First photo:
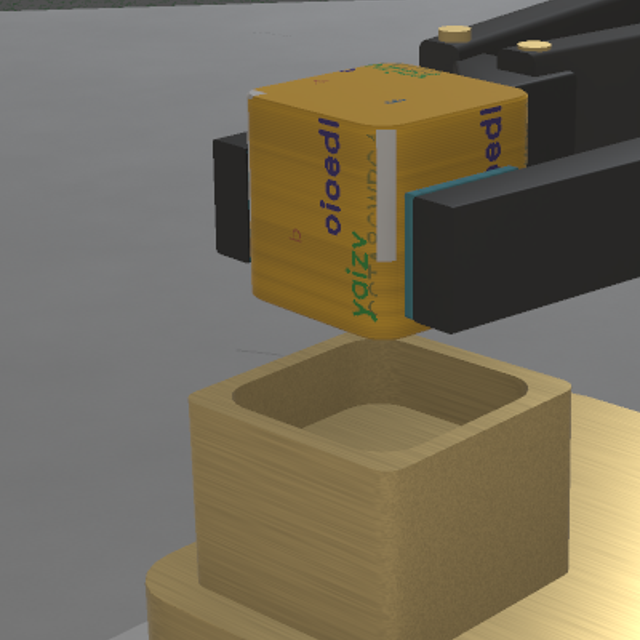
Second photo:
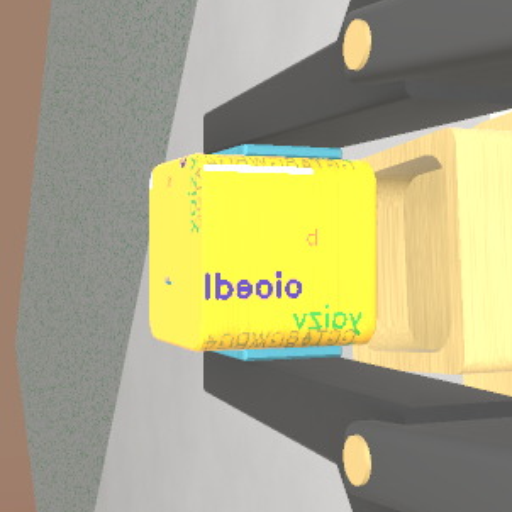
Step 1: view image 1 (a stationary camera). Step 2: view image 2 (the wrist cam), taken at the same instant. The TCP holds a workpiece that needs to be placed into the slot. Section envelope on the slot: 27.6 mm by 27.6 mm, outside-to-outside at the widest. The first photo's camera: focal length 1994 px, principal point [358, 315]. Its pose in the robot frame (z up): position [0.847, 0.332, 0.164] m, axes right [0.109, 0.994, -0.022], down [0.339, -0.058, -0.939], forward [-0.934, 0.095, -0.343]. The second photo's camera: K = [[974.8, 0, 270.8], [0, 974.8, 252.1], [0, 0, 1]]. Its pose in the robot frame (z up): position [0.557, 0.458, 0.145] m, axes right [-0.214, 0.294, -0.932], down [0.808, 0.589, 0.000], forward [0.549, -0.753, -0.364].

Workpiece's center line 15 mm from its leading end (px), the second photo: [236, 252]
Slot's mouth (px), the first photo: [380, 391]

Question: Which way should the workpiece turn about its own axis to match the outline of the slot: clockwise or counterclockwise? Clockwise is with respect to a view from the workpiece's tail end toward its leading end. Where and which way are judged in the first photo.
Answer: Counterclockwise

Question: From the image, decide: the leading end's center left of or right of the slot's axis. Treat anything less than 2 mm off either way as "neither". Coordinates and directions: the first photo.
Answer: neither
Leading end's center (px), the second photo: [336, 252]
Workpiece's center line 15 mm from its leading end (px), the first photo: [387, 169]

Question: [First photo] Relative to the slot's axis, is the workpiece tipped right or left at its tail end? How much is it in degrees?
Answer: 1° right
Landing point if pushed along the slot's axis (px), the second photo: [406, 252]

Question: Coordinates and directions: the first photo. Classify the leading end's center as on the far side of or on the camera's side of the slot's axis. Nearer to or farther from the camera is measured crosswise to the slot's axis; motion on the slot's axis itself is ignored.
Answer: Far side
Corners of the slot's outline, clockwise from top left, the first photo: [212, 396], [373, 332], [547, 386], [387, 460]
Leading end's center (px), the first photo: [387, 294]
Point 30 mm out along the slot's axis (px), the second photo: [204, 258]
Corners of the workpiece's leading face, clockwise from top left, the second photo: [300, 172], [378, 157], [378, 347], [300, 332]
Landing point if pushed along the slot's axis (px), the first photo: [389, 384]
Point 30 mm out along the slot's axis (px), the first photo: [375, 142]

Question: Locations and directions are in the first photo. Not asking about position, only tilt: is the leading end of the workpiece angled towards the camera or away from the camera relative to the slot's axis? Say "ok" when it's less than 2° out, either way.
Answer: ok
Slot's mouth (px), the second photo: [399, 257]

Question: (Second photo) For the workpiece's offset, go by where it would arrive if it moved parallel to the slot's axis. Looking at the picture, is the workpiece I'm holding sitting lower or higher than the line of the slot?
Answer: higher

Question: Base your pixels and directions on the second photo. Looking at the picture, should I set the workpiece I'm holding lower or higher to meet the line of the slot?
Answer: lower

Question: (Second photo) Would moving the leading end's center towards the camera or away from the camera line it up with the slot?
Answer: Away

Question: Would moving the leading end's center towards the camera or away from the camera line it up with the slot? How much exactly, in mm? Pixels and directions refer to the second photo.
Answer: 2.2 mm away
